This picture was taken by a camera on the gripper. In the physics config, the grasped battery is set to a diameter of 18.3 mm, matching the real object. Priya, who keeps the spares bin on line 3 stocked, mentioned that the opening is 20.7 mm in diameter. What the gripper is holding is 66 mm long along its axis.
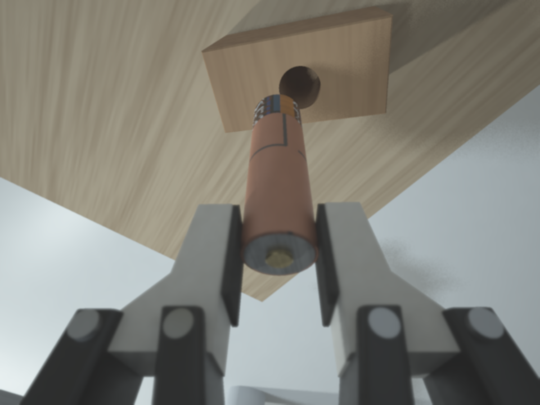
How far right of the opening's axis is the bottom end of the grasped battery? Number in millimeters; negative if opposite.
-7.1
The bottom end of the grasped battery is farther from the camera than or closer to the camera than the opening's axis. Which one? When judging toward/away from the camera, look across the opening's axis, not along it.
Farther
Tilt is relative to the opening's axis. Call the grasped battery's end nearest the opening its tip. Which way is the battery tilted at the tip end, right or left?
Left
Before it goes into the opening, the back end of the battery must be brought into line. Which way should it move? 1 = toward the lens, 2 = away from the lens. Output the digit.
1
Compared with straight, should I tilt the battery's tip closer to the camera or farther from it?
Farther from the camera.
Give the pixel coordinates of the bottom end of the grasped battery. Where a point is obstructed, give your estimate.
[277, 116]
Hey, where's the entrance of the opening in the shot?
[299, 88]
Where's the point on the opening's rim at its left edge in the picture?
[279, 84]
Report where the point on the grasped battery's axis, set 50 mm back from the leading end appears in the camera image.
[278, 209]
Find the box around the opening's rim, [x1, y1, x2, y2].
[278, 65, 320, 109]
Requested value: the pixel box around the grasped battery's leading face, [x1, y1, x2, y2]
[254, 93, 300, 136]
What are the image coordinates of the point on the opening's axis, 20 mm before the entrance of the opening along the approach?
[297, 102]
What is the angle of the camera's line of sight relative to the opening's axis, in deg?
17 degrees
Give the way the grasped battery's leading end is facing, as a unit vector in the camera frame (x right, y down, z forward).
[0.01, -0.71, 0.70]
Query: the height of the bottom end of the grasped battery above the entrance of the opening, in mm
36.8 mm
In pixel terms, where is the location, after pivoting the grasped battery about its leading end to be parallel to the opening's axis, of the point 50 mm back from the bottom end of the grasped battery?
[256, 191]
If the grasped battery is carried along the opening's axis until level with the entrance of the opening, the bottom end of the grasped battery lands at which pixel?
[285, 88]
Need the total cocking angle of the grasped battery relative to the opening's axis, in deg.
10 degrees
